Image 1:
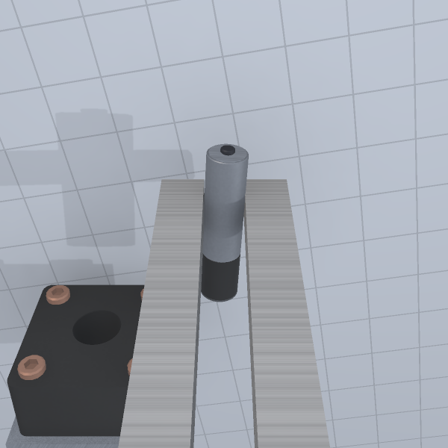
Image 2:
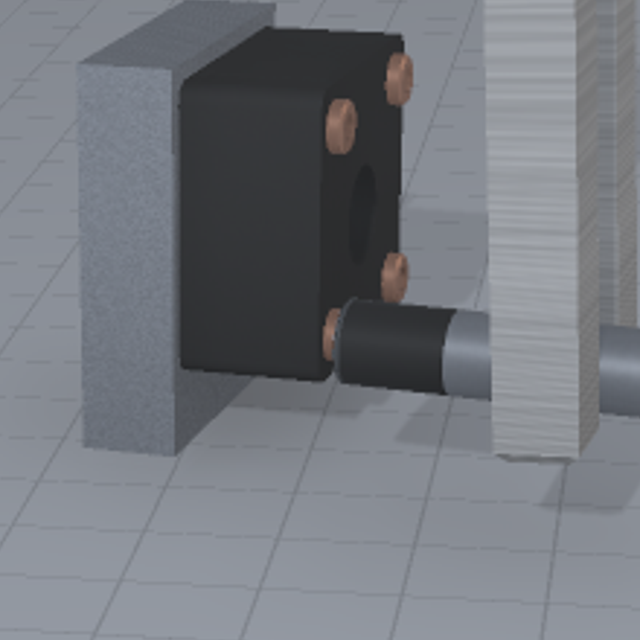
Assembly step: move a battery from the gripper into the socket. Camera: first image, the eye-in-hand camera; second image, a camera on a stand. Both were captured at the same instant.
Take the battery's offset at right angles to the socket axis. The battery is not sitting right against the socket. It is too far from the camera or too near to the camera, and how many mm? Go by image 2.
Too near to the camera, by 30.7 mm.
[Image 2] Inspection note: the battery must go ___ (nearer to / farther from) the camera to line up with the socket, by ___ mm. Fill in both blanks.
Farther from, 30.7 mm
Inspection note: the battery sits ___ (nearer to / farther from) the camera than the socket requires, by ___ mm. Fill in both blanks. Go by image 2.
Nearer to, 30.7 mm
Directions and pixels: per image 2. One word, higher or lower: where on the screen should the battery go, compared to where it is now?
higher
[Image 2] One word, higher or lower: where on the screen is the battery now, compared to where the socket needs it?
lower
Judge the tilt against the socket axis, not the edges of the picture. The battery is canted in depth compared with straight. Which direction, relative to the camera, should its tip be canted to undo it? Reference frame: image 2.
Toward the camera
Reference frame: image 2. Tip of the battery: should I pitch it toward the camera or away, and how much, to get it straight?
Toward, 3°
